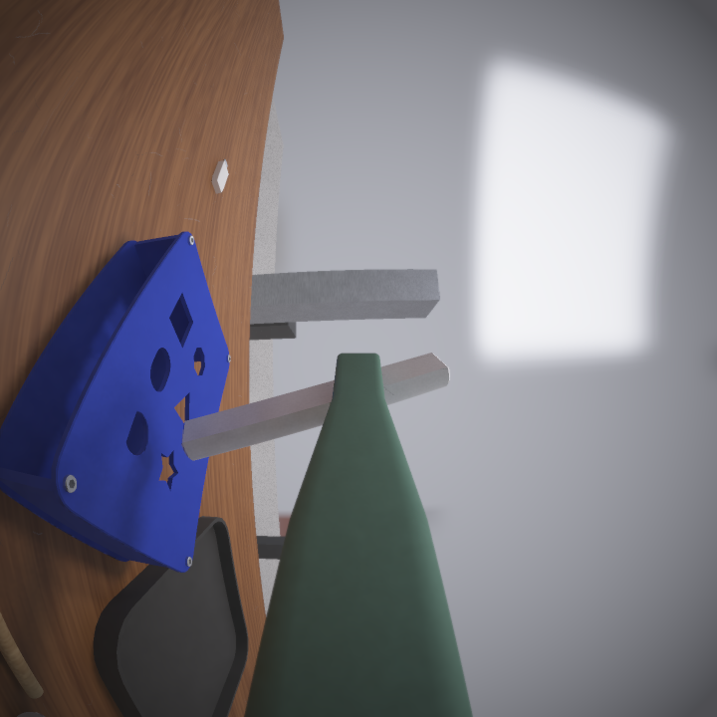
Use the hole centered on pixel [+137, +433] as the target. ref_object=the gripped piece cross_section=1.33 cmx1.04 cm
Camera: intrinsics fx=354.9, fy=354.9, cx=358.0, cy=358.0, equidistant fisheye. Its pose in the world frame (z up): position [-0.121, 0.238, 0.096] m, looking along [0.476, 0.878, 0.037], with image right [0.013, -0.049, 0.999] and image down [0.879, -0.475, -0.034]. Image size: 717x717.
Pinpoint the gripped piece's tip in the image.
(186, 440)
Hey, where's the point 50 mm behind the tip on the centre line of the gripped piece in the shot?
(334, 400)
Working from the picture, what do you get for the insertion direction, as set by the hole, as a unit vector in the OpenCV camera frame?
[-1.00, 0.03, -0.04]
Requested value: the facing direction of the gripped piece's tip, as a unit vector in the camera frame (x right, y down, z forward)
[-0.94, 0.26, -0.23]
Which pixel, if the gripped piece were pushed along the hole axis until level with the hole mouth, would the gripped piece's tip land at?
(150, 439)
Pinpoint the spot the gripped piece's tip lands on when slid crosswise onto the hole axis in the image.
(174, 435)
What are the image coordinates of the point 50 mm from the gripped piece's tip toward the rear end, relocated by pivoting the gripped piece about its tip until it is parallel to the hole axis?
(342, 440)
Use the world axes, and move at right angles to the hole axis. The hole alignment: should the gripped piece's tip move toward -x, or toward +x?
-x
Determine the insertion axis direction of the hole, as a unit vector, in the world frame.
[0.00, 0.00, -1.00]
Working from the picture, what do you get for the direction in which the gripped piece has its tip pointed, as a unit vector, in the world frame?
[0.11, -0.27, -0.96]
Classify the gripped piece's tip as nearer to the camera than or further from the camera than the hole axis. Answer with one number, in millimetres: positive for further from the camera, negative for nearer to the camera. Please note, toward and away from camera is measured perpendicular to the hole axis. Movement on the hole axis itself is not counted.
+8.4
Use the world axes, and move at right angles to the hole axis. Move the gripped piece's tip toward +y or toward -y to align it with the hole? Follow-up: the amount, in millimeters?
-y, 5.2 mm
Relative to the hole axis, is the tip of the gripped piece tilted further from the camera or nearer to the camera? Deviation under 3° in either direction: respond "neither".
nearer
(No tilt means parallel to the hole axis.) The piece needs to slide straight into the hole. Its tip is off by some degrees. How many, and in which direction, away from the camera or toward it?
8.2 degrees, toward the camera.
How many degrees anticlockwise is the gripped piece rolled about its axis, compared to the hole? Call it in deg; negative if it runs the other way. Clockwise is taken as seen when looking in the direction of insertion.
-16.6
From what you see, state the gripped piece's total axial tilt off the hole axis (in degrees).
17.1°
